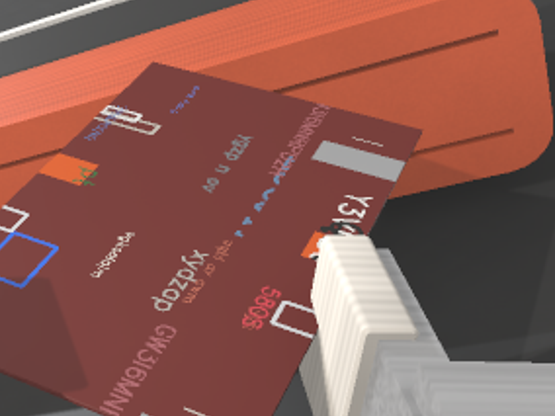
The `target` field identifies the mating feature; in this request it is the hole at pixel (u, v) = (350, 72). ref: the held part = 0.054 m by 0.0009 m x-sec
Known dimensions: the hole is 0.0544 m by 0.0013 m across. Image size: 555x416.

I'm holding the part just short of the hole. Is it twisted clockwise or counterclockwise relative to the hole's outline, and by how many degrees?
Clockwise, 23.0 degrees.
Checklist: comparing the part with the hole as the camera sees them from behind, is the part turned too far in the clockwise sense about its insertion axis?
Yes
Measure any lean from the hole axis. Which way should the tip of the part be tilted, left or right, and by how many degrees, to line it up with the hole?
Left, 18.8 degrees
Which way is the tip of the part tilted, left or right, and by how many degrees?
Right, 18.8 degrees
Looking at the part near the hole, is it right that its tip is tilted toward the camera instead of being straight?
Yes
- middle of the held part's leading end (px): (280, 95)
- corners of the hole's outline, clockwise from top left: (221, 104), (491, 30), (492, 37), (223, 109)
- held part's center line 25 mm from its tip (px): (230, 160)
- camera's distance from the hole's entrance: 19.3 cm
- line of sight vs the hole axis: 22.1°
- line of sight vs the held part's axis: 33.3°
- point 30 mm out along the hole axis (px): (357, 139)
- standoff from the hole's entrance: 9.9 mm
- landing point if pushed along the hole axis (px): (281, 75)
